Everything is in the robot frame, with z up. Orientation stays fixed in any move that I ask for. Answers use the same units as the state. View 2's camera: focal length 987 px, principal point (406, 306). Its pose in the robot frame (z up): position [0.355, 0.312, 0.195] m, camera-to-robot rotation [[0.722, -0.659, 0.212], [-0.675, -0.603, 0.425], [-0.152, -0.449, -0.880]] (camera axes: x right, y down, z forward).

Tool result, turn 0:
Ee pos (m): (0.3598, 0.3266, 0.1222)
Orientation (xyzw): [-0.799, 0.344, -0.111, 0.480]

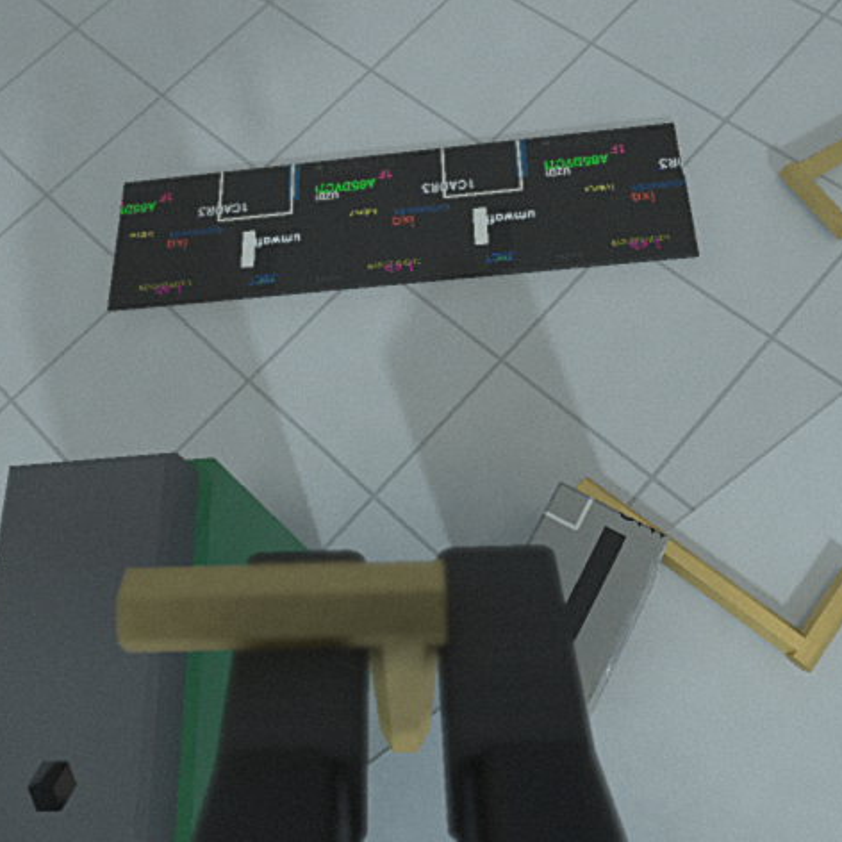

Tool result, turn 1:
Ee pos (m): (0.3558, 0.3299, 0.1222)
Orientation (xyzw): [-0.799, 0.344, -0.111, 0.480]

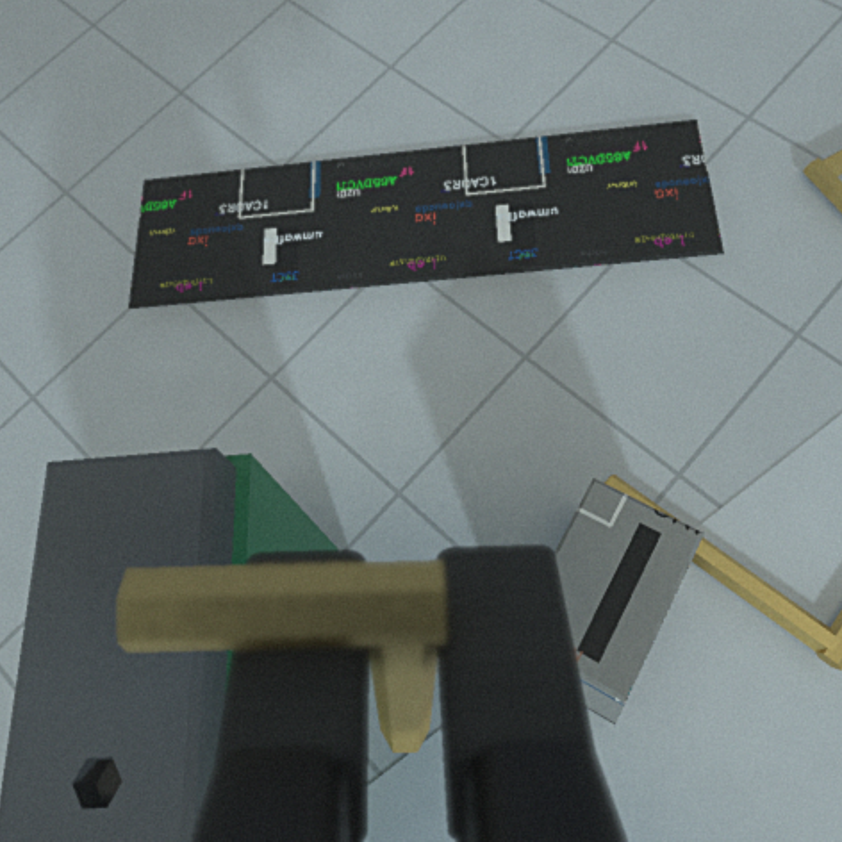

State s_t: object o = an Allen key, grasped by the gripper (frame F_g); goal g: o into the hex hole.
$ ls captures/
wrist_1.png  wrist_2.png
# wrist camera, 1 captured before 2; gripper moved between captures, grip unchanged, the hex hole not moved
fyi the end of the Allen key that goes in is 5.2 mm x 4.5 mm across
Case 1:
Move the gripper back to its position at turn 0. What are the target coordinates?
(0.3598, 0.3266, 0.1222)

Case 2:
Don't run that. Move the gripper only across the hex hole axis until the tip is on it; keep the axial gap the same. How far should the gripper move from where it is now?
(-0.0286, 0.0202, 0.0000)
